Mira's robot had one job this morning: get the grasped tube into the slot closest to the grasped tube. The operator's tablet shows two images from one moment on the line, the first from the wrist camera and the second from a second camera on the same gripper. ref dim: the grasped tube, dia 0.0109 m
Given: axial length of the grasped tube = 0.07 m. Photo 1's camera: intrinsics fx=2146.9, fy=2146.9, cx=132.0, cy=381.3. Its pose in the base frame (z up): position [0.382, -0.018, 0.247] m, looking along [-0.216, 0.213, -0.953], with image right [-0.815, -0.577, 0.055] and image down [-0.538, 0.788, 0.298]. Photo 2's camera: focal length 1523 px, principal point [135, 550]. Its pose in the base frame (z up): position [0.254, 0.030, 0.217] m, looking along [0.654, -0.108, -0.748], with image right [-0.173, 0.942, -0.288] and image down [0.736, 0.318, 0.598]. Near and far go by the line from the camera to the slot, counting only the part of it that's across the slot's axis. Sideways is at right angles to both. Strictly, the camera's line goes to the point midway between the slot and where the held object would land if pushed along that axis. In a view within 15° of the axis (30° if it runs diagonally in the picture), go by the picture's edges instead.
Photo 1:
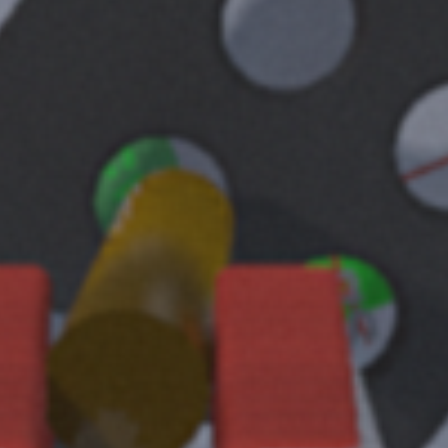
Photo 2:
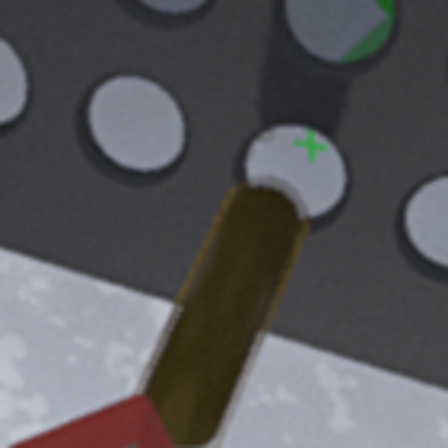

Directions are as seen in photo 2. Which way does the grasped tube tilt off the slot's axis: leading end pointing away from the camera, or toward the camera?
Toward

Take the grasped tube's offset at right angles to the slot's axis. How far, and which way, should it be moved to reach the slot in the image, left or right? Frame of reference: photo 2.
0.9 mm right

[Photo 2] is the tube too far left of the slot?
yes
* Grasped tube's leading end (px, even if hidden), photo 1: [177, 223]
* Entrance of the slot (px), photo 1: [162, 205]
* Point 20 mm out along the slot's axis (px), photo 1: [177, 253]
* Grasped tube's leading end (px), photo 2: [267, 210]
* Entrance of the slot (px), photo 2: [291, 179]
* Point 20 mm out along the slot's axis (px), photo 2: [255, 250]
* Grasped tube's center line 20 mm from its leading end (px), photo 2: [225, 308]
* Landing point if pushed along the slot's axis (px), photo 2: [285, 175]
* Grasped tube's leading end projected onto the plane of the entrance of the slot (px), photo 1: [169, 199]

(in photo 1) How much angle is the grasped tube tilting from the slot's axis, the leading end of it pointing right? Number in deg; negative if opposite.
+7

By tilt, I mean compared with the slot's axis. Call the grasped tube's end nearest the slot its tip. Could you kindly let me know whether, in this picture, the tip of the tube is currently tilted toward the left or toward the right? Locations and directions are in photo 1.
The tip is tilted toward the right.

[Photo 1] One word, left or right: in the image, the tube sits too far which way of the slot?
right
